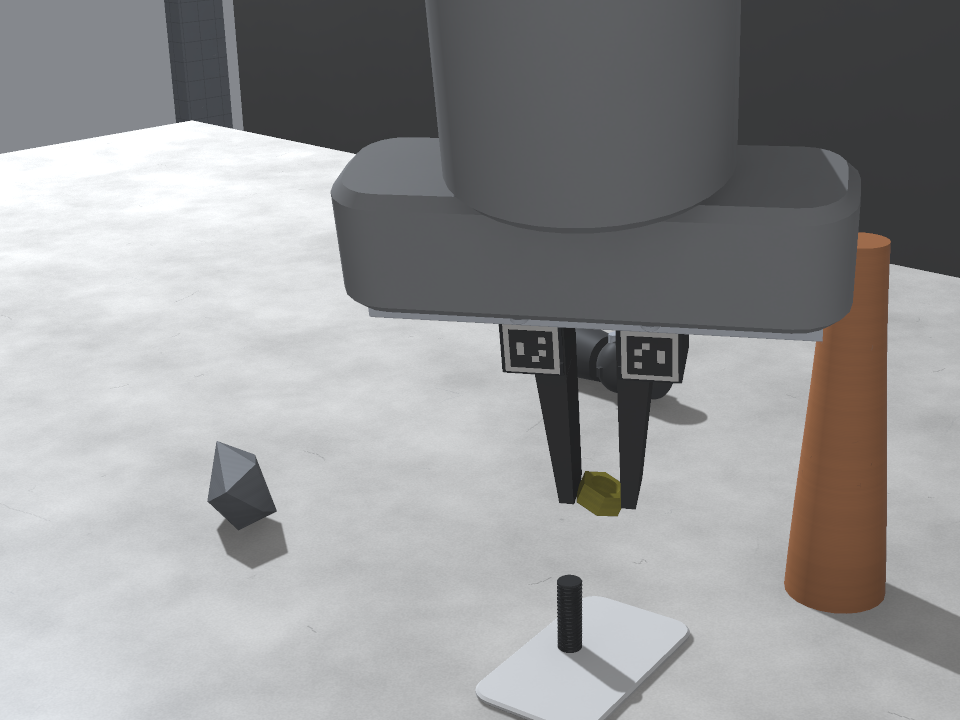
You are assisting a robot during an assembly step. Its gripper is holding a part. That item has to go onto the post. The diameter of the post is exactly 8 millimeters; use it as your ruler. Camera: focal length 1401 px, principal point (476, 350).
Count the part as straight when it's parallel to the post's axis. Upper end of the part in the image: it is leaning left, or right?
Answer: right

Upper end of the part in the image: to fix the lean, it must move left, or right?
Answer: left

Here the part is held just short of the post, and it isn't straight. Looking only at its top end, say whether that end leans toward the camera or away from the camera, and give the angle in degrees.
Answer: Toward the camera, 5°

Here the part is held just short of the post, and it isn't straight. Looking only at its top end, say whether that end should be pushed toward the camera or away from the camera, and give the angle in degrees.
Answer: Away from the camera, 5°

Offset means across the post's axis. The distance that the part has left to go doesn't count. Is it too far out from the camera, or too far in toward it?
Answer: Too far in toward the camera, 10 mm.

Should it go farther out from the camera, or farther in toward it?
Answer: Farther out from the camera, 10 mm.

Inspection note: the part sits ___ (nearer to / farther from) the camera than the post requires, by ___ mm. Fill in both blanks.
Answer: Nearer to, 10 mm

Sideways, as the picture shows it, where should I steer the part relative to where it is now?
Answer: Further left

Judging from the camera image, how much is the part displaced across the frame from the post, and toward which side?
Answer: 8 mm toward the right

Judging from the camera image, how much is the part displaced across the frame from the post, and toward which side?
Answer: 8 mm toward the right
